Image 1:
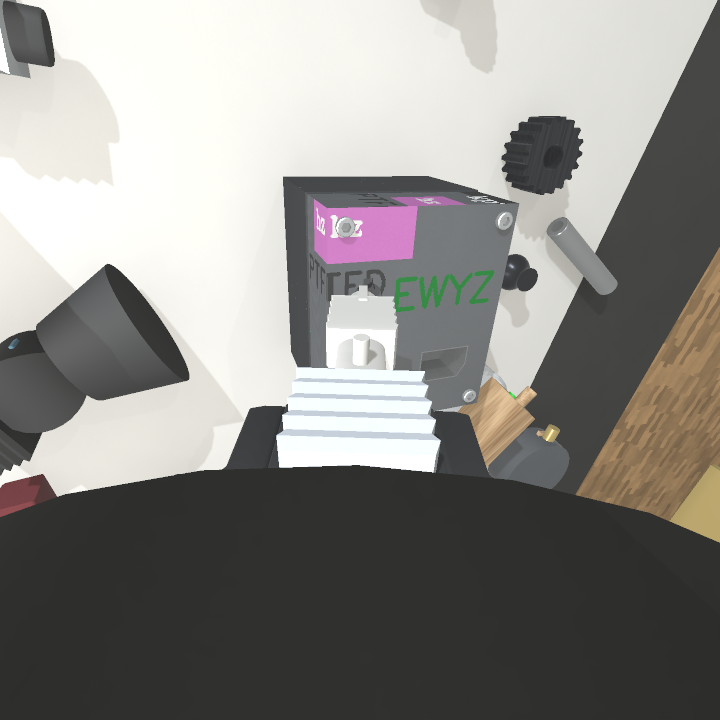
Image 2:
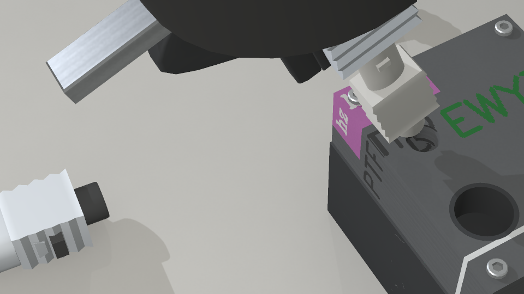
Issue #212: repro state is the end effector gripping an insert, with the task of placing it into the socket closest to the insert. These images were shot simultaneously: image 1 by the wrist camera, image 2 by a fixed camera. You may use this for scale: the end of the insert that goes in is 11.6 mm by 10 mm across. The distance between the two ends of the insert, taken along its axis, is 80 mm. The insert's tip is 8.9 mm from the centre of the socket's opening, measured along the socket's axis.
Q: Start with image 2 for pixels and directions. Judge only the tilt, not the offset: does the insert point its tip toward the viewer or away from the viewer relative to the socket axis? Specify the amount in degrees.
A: 14° away
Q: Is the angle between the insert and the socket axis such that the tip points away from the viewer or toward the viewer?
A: Away
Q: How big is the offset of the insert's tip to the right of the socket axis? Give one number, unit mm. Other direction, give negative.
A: -4.9
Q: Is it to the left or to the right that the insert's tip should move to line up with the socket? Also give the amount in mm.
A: 4.9 mm right
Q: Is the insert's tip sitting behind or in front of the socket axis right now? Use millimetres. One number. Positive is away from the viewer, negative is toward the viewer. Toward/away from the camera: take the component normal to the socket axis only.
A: -2.0
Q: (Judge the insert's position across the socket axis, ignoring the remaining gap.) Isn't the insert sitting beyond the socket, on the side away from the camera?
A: No
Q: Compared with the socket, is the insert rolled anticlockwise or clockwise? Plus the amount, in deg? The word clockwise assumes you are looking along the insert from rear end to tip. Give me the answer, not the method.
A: 1° anticlockwise
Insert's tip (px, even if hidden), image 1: (362, 304)
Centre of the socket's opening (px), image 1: (367, 298)
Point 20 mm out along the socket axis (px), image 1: (390, 321)
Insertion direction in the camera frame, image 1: [-0.33, -0.48, 0.81]
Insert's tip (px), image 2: (408, 123)
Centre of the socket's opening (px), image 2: (422, 138)
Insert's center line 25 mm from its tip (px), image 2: (389, 84)
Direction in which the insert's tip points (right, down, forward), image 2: [0.33, 0.42, 0.84]
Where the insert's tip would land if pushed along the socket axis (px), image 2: (406, 141)
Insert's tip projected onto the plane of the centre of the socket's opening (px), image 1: (353, 294)
